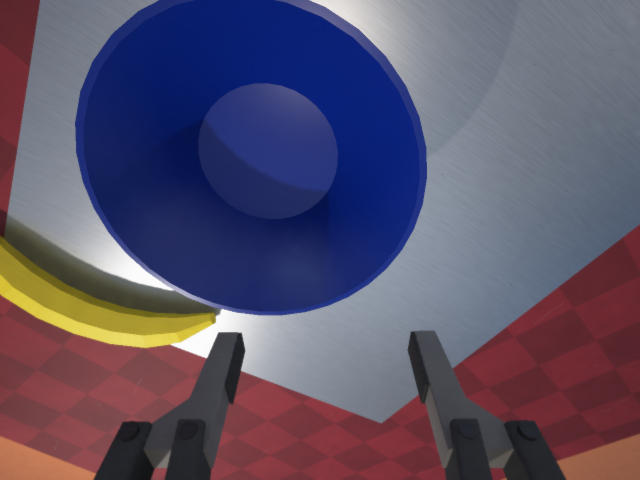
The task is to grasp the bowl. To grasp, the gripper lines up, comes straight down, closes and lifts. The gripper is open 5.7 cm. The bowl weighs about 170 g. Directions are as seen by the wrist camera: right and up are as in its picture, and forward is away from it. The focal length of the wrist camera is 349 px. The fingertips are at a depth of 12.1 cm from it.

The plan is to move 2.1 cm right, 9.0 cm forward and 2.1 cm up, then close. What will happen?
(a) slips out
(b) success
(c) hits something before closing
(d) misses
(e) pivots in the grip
e

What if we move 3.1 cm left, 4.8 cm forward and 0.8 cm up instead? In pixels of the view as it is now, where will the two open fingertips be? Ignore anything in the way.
[200, 297] and [318, 296]

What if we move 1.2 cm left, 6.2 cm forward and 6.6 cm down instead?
[247, 433] and [356, 433]
